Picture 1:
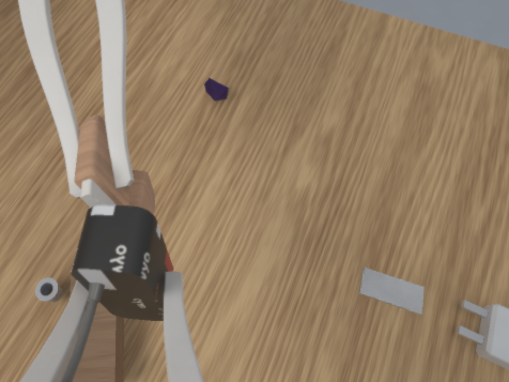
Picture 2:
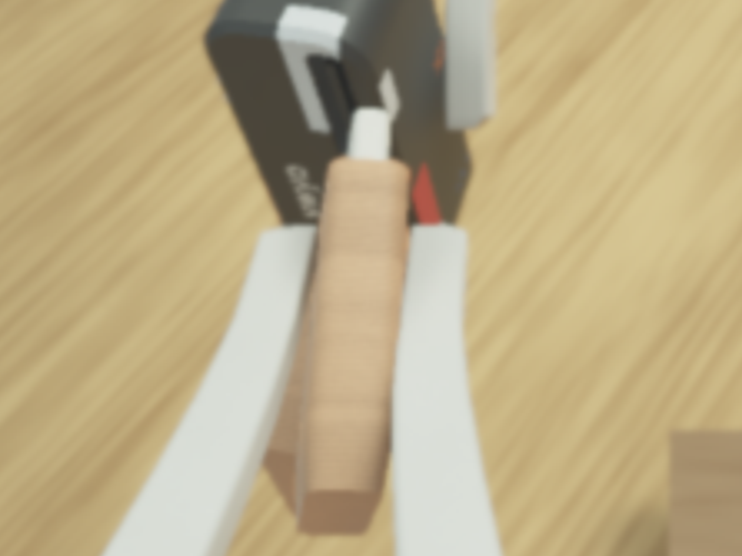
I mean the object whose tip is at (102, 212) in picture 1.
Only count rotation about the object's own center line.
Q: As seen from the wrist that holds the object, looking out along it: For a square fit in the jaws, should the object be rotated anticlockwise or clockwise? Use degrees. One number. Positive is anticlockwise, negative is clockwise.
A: 11
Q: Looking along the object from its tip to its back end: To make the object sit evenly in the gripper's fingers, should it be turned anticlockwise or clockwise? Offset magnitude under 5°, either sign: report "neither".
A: clockwise
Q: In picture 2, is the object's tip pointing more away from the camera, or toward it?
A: away
